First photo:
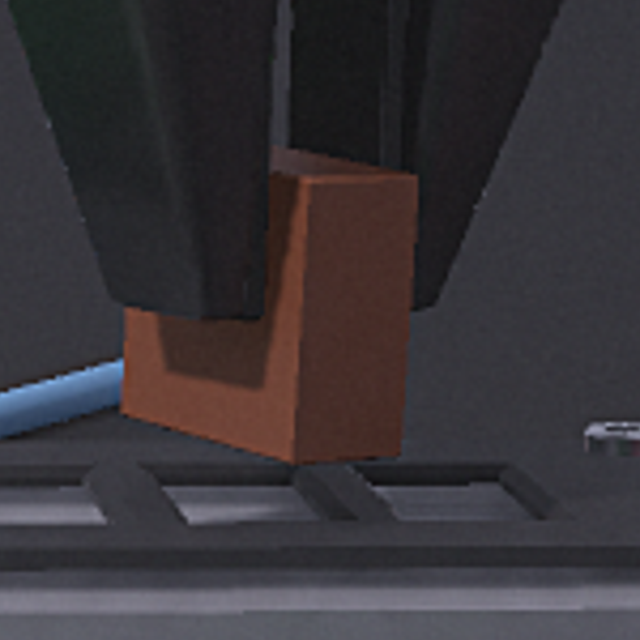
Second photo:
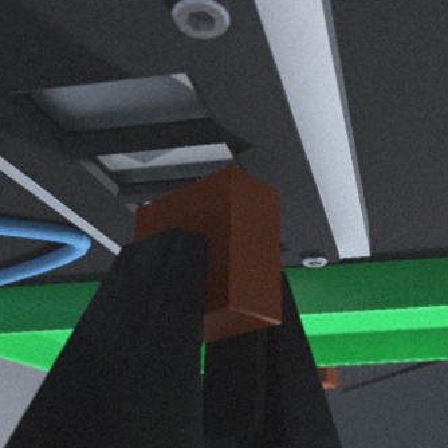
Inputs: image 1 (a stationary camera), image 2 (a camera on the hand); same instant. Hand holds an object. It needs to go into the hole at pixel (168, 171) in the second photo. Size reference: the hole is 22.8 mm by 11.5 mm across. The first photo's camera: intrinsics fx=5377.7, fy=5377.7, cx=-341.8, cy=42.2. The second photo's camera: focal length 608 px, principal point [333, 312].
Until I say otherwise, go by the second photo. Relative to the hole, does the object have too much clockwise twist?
No.

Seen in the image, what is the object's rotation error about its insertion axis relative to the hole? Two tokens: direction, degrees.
anticlockwise 28.9

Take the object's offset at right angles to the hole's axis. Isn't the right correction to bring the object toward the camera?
No

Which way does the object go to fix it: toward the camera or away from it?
Away from the camera, 2.3 mm.

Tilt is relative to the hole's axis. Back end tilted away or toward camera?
toward

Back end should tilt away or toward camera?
away

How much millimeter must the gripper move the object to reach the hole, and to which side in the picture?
6.2 mm to the left

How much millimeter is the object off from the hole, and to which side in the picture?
6.2 mm to the right

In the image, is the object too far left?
No
